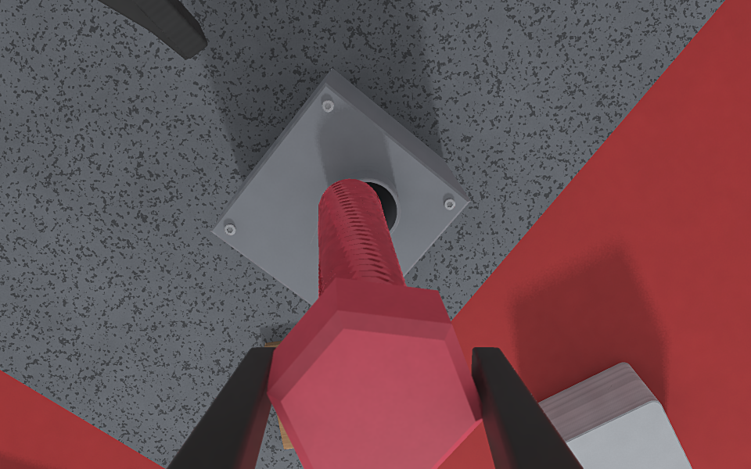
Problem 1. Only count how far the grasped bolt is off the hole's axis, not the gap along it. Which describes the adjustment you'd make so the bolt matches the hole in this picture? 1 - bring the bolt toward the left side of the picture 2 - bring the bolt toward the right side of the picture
2

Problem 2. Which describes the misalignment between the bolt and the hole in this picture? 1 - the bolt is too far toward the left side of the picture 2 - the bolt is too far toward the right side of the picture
1

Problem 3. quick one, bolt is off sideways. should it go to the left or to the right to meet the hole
to the right

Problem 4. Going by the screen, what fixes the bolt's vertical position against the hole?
Bring it lower

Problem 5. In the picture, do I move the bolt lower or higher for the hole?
Move it lower in the picture.

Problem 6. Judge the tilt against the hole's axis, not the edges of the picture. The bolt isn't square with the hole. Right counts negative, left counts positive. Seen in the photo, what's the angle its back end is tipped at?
-3°

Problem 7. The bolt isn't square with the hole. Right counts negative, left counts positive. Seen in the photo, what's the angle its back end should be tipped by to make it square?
3°

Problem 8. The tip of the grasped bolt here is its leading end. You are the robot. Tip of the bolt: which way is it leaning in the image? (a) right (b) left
b
